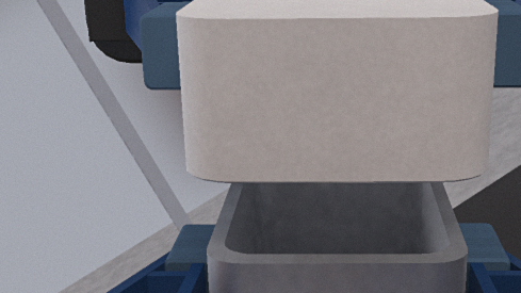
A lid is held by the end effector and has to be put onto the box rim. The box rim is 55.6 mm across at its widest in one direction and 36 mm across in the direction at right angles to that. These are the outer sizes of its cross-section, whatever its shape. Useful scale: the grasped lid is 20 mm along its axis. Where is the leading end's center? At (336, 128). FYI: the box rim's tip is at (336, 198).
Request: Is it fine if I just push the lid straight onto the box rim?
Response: Yes. It's lined up and straight, so guide it straight on.
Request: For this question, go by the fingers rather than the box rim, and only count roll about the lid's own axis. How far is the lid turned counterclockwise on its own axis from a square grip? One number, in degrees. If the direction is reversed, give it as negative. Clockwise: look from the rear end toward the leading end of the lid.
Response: 0
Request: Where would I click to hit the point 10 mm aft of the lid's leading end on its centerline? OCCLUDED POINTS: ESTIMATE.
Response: (336, 63)
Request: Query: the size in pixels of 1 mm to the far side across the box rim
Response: 1.9
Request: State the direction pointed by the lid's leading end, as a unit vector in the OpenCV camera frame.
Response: [0.01, 0.93, 0.38]
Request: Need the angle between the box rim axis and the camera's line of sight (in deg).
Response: 72°
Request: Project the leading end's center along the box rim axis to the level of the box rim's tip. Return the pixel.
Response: (336, 198)
